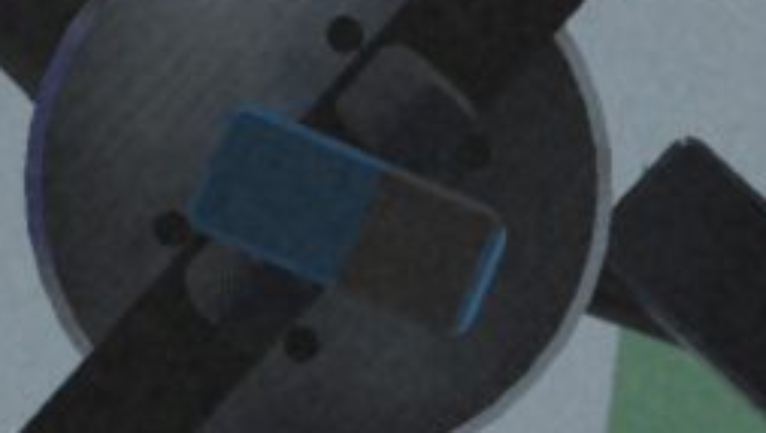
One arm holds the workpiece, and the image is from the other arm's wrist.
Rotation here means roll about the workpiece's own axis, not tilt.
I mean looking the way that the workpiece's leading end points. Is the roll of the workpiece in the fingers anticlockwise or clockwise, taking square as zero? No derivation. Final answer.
clockwise
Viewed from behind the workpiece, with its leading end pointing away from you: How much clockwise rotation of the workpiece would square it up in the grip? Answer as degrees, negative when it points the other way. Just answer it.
-18.6
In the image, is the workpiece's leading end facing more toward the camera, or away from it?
toward
